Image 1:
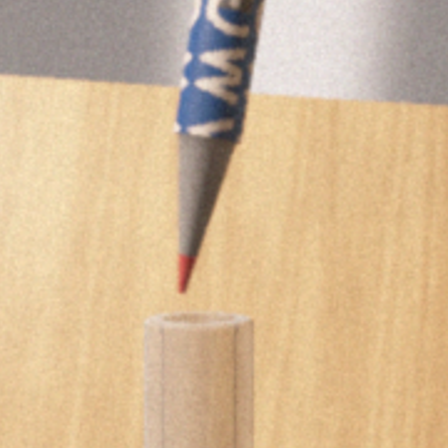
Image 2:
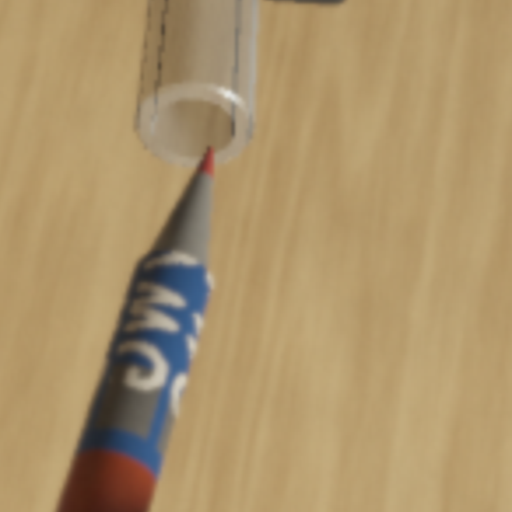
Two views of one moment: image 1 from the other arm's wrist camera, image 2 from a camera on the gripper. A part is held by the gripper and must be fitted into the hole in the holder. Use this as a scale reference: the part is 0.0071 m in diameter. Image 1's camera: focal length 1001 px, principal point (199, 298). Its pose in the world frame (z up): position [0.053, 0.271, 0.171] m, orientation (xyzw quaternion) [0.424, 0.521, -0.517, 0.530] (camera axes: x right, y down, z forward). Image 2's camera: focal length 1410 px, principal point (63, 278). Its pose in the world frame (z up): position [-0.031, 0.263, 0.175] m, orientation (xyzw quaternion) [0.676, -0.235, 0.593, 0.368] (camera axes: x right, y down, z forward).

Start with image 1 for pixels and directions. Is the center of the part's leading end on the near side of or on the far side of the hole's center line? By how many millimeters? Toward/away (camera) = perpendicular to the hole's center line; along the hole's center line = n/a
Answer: 0.0 mm
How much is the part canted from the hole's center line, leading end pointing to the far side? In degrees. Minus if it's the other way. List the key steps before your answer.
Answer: If it were straight, the part would be seen about 84° from end-on
It's seen about 85° from end-on
Its rear end leans 85 - 84 = 1° to the far side, so its leading end points to the near side
=> -1
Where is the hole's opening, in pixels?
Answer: (199, 318)
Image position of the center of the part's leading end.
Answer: (181, 293)
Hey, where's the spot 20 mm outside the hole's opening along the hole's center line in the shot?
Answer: (199, 123)
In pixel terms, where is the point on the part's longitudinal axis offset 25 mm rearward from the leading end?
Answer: (221, 51)
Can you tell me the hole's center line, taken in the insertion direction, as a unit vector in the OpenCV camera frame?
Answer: [0.00, 0.99, 0.11]
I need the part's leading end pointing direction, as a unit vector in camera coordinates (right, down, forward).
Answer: [-0.16, 0.98, 0.09]
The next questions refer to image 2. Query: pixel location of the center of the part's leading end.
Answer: (211, 149)
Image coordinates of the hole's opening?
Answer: (193, 128)
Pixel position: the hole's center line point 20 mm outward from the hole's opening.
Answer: (181, 289)
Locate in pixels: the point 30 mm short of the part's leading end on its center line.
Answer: (134, 403)
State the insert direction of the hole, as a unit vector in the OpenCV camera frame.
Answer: [0.11, -0.77, 0.63]
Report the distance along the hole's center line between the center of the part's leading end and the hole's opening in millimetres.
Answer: 2.5 mm
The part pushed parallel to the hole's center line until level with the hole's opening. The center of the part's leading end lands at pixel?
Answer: (212, 130)
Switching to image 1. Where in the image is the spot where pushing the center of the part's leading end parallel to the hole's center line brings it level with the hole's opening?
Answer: (181, 318)
